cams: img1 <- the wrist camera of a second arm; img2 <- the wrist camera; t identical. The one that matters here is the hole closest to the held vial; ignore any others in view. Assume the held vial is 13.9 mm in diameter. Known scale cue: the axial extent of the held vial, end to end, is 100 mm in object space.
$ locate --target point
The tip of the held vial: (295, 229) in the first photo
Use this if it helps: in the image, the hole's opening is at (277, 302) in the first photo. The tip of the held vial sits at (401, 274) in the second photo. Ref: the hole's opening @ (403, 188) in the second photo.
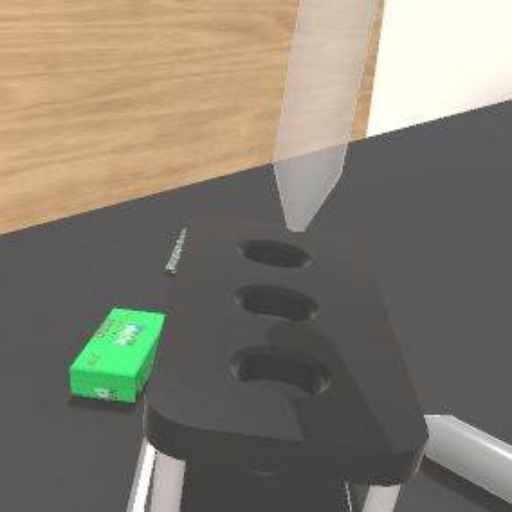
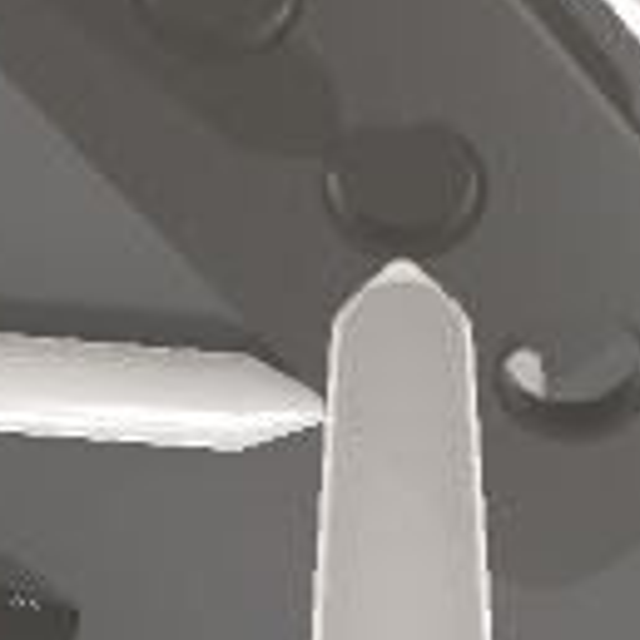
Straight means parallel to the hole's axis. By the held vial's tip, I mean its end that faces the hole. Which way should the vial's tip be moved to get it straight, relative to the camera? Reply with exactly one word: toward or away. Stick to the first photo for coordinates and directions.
away
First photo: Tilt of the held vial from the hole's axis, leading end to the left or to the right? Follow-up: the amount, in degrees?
0°
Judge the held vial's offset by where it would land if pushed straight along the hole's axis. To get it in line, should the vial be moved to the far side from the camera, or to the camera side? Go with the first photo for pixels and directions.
To the camera side, 1.7 mm.
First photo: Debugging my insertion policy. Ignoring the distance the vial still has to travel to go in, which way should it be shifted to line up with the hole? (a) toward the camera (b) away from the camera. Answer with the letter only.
a
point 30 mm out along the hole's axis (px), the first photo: (302, 162)
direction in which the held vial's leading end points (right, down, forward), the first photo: [-0.16, 0.85, 0.50]
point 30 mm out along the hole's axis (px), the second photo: (398, 328)
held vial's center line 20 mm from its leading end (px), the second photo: (401, 385)
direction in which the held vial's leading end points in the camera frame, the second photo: [0.00, -0.40, 0.92]
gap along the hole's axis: 16.0 mm
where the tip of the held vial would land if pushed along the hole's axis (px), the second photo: (404, 203)
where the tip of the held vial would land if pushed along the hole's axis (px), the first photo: (282, 300)
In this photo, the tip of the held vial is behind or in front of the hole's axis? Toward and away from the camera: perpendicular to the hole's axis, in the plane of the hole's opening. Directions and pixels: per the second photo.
behind
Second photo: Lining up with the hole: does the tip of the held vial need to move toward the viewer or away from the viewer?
toward
